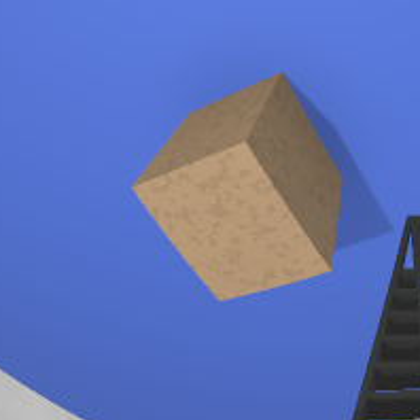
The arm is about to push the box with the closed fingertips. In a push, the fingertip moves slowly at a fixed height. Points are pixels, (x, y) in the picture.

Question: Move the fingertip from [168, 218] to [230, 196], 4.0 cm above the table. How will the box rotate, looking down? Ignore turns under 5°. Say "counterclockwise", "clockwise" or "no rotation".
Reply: no rotation
